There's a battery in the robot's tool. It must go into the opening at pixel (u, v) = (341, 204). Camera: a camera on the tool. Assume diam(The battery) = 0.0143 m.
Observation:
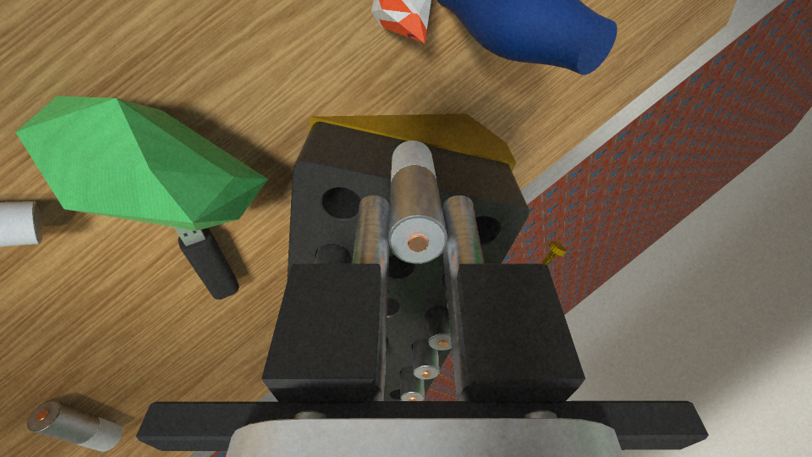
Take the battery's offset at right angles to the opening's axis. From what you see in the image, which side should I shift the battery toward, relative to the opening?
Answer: The left

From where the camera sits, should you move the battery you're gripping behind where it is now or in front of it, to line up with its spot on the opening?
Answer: Behind

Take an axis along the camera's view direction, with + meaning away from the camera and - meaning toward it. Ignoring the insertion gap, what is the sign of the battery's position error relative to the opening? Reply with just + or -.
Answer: -

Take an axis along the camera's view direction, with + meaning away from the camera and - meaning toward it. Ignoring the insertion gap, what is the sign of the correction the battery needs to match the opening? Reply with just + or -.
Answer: +

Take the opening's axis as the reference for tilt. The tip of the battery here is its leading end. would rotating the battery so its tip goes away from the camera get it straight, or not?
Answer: no

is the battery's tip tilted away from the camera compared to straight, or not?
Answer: yes
